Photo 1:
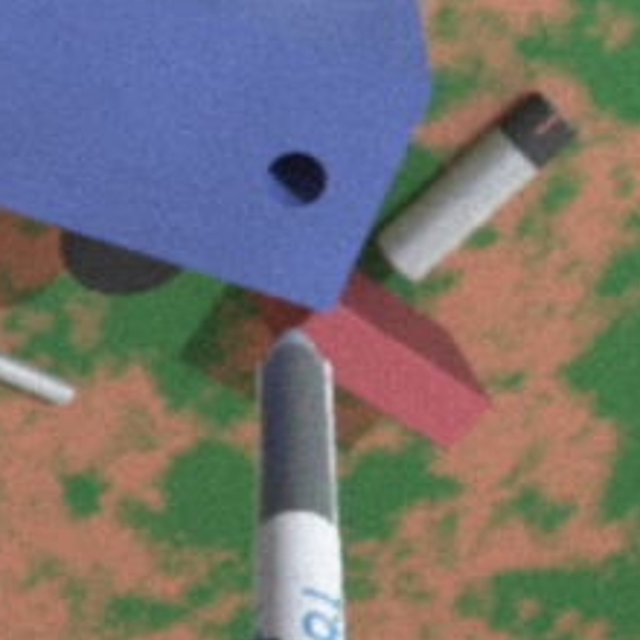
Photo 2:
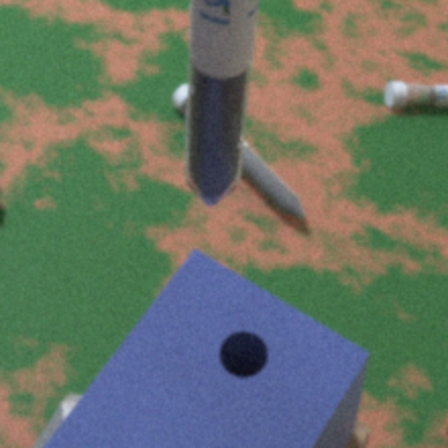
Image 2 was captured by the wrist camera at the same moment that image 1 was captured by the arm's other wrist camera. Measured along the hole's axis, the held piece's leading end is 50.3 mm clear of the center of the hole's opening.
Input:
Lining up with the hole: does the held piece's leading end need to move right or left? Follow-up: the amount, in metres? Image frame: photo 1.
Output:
Right, 0.0004 m

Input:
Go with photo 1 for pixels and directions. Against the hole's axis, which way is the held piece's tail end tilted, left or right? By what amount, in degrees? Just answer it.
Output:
0°

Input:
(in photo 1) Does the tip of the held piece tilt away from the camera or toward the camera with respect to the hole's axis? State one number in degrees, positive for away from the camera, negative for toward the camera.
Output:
-3

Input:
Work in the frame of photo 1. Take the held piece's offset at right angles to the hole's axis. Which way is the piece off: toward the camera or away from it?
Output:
Toward the camera, 5.6 mm.

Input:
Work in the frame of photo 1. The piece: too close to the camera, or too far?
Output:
Too close
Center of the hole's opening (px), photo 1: (295, 179)
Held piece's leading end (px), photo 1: (292, 335)
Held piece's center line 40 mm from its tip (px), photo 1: (296, 573)
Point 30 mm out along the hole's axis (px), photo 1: (296, 288)
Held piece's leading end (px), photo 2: (210, 200)
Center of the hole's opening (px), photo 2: (243, 354)
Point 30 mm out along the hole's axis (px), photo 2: (246, 272)
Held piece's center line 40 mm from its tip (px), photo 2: (222, 31)
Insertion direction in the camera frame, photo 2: [-0.01, 0.68, 0.74]
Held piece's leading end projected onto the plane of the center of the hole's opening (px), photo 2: (212, 350)
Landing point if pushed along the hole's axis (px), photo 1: (292, 143)
